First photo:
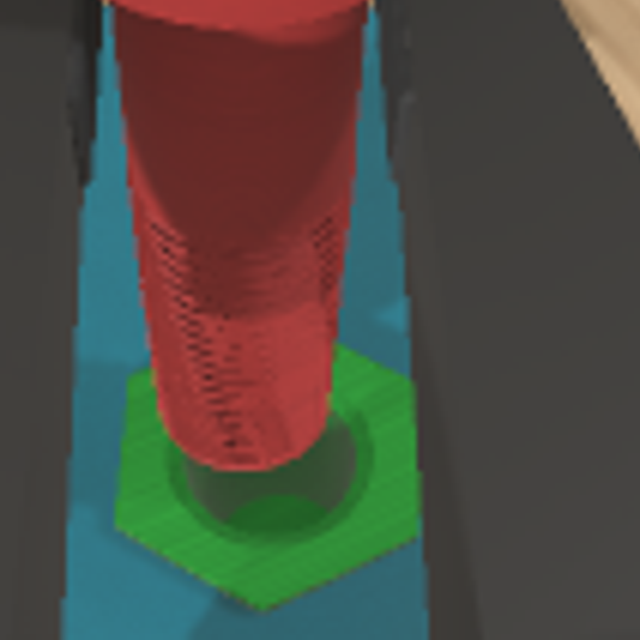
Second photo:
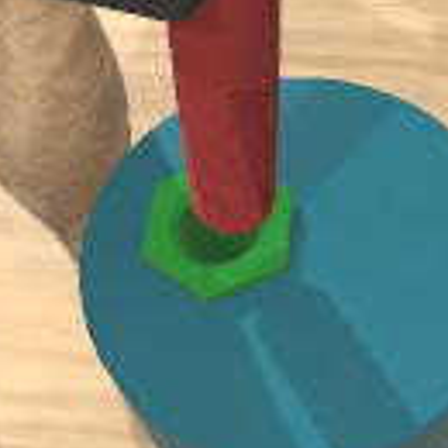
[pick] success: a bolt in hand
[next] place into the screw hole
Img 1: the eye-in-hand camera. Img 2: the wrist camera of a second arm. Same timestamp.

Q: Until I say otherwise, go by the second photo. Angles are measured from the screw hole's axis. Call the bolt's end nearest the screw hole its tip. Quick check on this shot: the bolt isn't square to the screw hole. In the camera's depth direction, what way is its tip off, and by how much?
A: Away from the camera, 6°

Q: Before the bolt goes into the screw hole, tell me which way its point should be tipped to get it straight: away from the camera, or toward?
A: Toward

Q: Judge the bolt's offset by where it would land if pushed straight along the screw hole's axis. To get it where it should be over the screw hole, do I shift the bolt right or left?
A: left

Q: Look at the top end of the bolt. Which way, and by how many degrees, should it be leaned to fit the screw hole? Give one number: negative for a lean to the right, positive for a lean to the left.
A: +3°
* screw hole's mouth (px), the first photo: (269, 455)
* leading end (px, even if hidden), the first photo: (243, 401)
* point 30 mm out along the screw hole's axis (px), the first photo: (261, 392)
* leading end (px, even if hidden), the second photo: (233, 197)
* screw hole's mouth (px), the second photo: (217, 222)
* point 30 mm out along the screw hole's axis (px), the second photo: (202, 153)
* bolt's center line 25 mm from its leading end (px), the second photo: (230, 145)
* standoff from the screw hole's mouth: 11.5 mm
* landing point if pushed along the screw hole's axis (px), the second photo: (238, 222)
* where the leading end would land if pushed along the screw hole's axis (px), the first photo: (247, 424)
